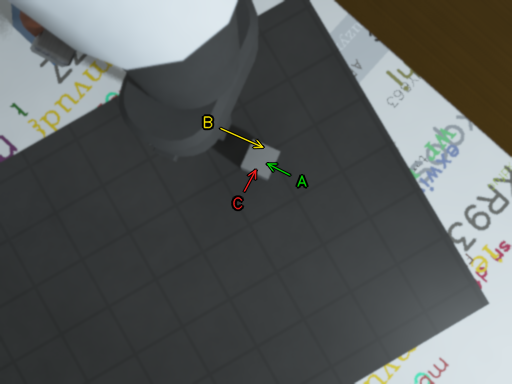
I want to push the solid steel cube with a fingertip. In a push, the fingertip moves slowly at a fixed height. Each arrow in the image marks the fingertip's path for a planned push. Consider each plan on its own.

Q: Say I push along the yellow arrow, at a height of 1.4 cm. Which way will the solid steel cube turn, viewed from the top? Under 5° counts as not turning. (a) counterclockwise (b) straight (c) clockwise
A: c

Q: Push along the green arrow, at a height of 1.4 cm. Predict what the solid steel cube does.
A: It slides along with almost no turn.
